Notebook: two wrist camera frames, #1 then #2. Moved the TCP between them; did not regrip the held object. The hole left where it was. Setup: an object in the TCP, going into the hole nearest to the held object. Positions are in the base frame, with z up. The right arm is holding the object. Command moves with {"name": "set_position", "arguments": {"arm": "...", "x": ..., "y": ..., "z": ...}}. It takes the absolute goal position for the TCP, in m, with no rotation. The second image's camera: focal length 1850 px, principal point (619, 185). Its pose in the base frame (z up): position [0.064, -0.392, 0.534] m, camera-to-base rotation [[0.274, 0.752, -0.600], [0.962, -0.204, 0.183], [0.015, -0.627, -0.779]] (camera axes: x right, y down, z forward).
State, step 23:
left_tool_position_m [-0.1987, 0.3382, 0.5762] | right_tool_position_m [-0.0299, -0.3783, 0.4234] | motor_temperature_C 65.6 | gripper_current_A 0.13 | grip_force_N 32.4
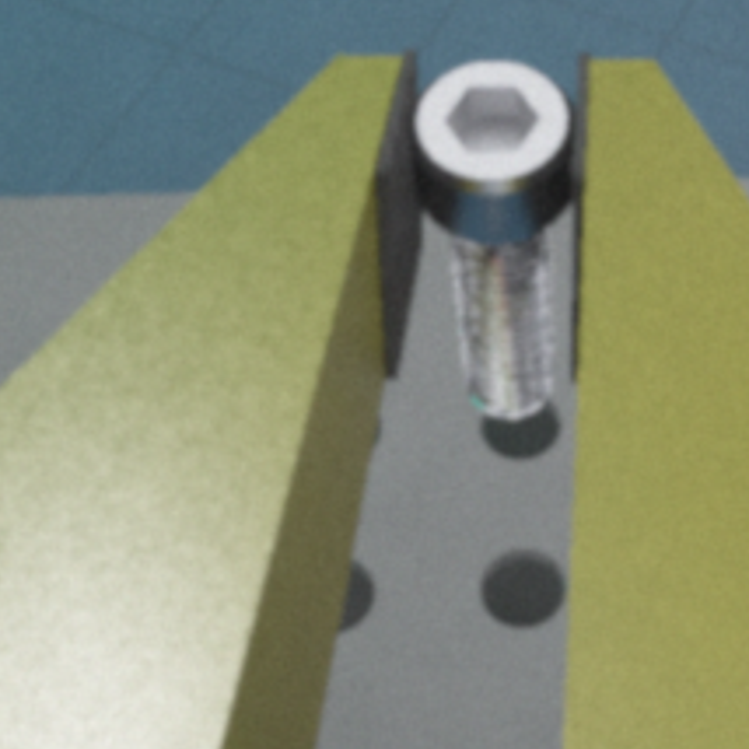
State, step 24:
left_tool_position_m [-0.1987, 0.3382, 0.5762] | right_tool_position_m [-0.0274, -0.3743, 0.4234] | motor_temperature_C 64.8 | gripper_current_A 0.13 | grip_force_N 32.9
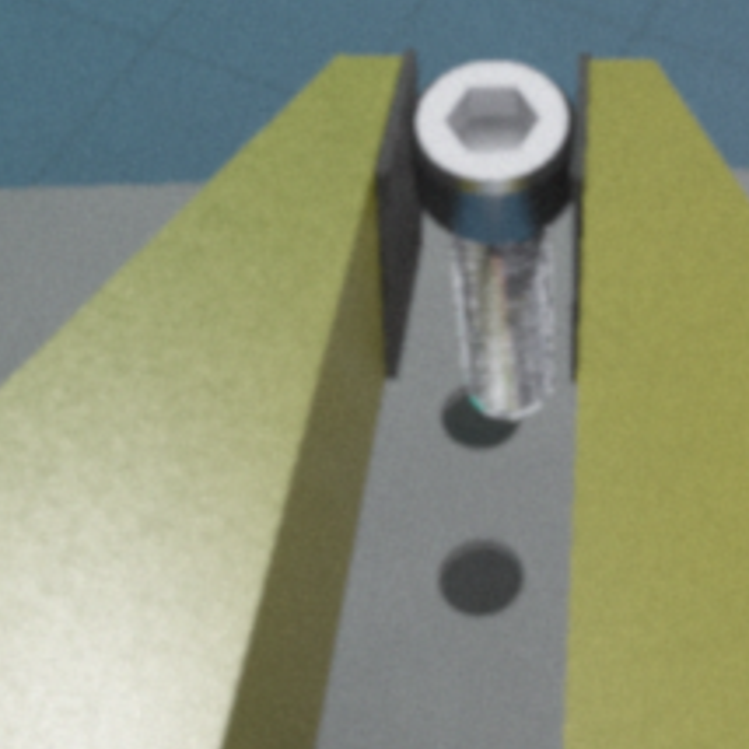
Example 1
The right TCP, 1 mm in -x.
{"name": "set_position", "arguments": {"arm": "right", "x": -0.0284, "y": -0.3743, "z": 0.4234}}
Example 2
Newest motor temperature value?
64.8 C
